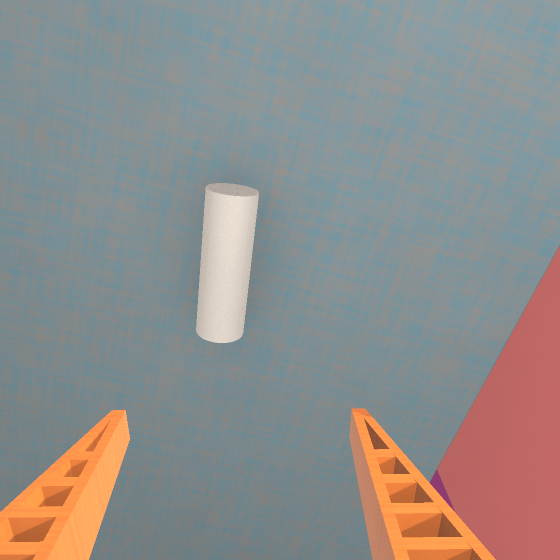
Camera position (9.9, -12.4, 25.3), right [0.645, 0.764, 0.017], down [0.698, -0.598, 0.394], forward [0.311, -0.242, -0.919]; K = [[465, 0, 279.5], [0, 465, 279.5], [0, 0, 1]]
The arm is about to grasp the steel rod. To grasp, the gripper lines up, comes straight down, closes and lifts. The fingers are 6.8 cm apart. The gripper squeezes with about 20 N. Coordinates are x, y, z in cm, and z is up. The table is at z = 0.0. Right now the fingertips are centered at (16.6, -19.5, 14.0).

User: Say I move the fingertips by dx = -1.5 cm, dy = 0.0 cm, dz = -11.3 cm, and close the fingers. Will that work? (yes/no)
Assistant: no

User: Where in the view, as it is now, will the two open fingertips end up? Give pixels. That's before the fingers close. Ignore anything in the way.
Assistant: (168, 258) and (299, 258)

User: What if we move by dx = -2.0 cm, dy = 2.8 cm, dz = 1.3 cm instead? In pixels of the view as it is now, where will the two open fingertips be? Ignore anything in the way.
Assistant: (129, 353) and (400, 352)

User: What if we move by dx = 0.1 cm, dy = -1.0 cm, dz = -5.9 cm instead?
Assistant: (153, 343) and (312, 343)

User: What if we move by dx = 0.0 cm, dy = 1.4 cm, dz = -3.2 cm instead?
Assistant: (180, 344) and (368, 343)

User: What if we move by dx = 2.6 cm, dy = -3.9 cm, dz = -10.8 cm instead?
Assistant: (169, 356) and (291, 355)

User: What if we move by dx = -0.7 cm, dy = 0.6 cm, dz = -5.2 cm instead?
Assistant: (162, 317) and (332, 316)

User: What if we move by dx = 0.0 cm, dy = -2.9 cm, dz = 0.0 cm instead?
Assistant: (66, 471) and (279, 469)

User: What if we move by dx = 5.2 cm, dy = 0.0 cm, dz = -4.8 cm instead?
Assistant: (249, 422) and (405, 421)
